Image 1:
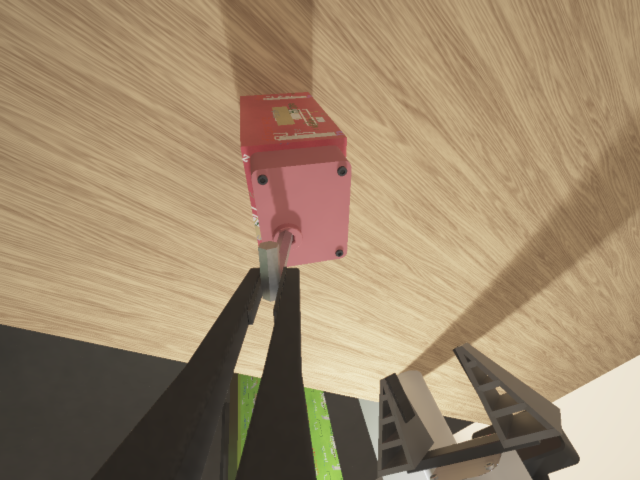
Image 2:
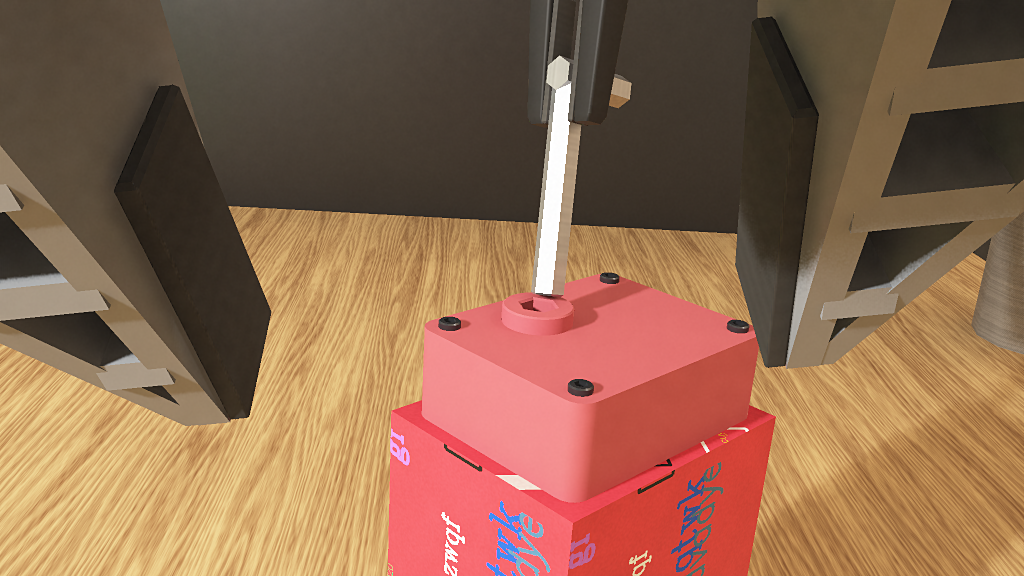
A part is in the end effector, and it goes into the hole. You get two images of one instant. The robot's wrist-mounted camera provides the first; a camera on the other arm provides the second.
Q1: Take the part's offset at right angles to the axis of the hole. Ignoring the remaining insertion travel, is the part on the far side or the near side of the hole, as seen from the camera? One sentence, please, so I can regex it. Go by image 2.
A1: It is on the far side.

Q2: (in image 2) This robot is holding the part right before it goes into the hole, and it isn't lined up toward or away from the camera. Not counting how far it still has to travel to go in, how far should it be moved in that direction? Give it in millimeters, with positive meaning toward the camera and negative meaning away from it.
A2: +3.5 mm

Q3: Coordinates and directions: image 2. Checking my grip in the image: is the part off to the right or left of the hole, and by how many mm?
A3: Right, 1.9 mm

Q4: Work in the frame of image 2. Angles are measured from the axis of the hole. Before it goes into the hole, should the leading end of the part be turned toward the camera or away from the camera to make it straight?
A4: away
